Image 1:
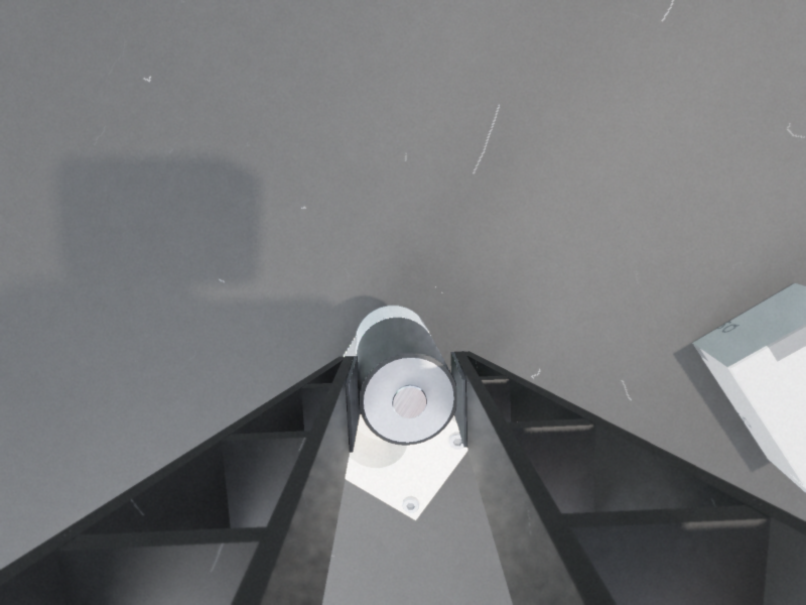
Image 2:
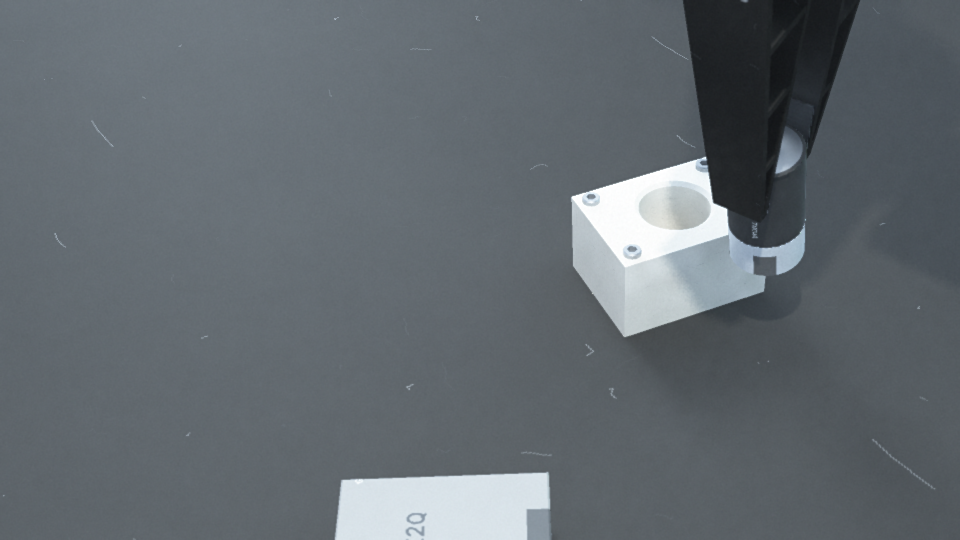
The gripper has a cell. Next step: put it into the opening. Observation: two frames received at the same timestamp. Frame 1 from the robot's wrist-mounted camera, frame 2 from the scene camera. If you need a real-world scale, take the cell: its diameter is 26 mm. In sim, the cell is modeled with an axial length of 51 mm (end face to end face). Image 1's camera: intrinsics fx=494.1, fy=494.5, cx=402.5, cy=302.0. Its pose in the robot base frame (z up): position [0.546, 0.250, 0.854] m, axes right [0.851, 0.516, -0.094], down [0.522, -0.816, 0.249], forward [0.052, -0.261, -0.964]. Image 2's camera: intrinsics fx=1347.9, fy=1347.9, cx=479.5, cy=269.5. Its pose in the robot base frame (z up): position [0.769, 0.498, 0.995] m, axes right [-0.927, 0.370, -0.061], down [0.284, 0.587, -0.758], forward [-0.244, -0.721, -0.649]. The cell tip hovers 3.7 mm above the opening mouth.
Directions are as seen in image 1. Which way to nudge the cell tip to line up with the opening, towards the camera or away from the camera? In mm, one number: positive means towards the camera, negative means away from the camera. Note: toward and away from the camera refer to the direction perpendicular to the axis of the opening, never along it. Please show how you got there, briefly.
Image 1: tip at (392, 341), opening at (373, 439)
Image 2: tip at (766, 247), opening at (674, 204)
Let g be the gap along the axis, d the offset away from image 1's camera, and s the offset to the right in image 1
s ≈ -4.4 mm
In image 1 it looks -34.1 mm out along the axis: 0.52 g + 0.86 d + 0.02 s = -34.1
In image 2 it looks -13.8 mm out along the axis: 0.79 g + 0.44 d - 0.43 s = -13.8
Solving: g = 3.3 mm, d = -41.5 mm
Answer: -41.5
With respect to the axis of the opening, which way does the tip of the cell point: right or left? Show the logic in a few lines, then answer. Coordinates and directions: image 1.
Tip at (392, 341)
50 mm back along its center line: (409, 400)
If it were straight, that would be at (369, 403)
The difference has a component of 36.6 px right
At about 3.88 px/mm, that's 36.6 / 3.88 = 9.4 mm
Its back end leans asin(9.4 / 50) = 11° that way, so its tip points left
Answer: left
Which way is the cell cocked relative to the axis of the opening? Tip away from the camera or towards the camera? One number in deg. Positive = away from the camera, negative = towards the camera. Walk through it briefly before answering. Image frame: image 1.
Tip at (392, 341)
50 mm back along its center line: (409, 400)
If it were straight, that would be at (369, 403)
The difference has a component of 13.0 px towards the camera
At about 3.53 px/mm, that's 13.0 / 3.53 = 3.7 mm
Its back end leans asin(3.7 / 50) = 4° that way, so its tip points away from the camera
Answer: +4
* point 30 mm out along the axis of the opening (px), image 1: (359, 487)
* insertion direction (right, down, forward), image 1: [0.09, -0.25, 0.96]
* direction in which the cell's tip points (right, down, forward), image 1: [-0.11, -0.23, 0.97]
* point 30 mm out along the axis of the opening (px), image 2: (677, 138)
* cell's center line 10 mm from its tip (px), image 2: (766, 229)
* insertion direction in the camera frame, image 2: [0.06, 0.76, 0.65]
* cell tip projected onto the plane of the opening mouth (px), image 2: (765, 255)
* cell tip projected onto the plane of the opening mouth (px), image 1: (393, 337)
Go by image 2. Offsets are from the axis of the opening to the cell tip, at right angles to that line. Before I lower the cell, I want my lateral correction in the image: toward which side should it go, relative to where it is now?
The left.
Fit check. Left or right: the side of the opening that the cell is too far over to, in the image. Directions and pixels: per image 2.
Right
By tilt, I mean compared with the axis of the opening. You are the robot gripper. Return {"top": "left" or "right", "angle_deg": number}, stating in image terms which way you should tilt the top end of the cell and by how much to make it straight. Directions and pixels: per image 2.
{"top": "right", "angle_deg": 4}
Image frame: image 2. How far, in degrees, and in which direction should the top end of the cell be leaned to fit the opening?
4° to the right
